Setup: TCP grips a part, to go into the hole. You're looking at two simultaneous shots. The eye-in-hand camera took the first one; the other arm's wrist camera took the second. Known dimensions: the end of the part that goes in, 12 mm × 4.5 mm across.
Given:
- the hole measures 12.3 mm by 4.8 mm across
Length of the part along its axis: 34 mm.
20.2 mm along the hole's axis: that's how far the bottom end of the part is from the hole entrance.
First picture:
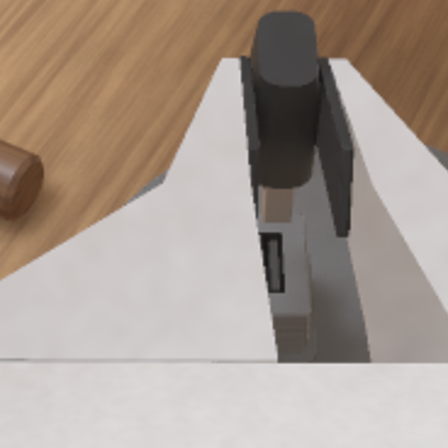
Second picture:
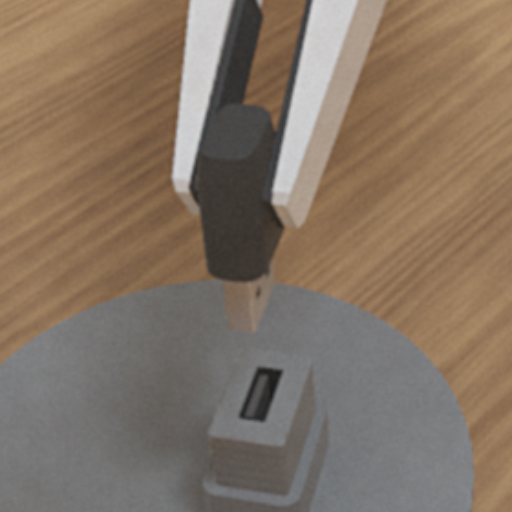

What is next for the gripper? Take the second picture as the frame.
It's lined up and straight, so slide it straight in.
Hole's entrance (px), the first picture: (269, 262)
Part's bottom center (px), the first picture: (275, 192)
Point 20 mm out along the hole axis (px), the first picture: (275, 193)
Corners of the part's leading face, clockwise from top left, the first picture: (260, 162), (288, 162), (291, 224), (262, 224)
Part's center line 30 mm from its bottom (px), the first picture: (285, 68)
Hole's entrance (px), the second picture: (261, 393)
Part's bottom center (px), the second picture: (251, 306)
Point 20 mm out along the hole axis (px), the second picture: (251, 307)
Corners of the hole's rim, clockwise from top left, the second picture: (257, 365), (284, 369), (265, 422), (237, 418)
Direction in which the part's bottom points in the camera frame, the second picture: [0.03, 0.79, 0.61]
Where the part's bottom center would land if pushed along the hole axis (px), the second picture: (261, 393)
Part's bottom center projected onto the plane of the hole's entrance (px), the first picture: (269, 262)
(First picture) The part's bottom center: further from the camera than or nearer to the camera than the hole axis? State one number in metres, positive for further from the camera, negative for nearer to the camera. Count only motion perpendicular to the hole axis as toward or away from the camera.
0.0000
